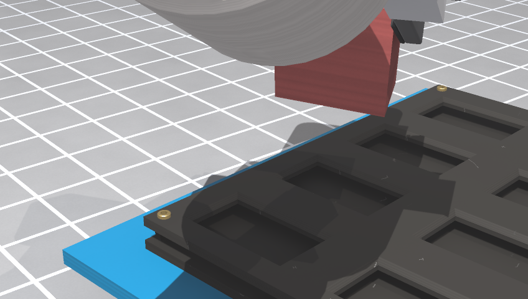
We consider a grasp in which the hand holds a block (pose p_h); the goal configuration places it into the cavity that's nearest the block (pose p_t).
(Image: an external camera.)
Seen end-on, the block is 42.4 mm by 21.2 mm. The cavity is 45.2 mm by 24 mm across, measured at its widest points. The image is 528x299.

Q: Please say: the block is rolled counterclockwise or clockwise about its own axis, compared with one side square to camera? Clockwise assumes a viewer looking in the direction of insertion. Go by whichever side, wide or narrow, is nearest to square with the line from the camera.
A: clockwise
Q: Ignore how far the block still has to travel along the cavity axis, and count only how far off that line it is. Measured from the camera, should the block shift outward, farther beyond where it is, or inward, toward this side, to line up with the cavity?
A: Inward
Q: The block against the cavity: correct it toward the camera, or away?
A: toward the camera
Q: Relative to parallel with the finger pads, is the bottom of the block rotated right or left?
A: left
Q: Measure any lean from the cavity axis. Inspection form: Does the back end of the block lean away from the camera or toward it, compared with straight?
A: The back end leans 18° toward the camera.
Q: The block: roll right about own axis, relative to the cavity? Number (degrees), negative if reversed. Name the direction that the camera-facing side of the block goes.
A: 27
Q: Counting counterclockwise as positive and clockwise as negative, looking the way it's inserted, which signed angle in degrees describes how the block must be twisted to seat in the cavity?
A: -27°
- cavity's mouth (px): [340, 183]
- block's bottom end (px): [335, 89]
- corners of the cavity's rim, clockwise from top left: [279, 175], [317, 157], [404, 191], [366, 212]
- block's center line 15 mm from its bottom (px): [337, 58]
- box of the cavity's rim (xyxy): [279, 157, 404, 212]
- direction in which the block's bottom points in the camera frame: [0.01, 0.74, 0.68]
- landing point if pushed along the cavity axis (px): [332, 180]
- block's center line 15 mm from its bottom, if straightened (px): [336, 52]
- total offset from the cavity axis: 4 mm
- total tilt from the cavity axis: 18 degrees
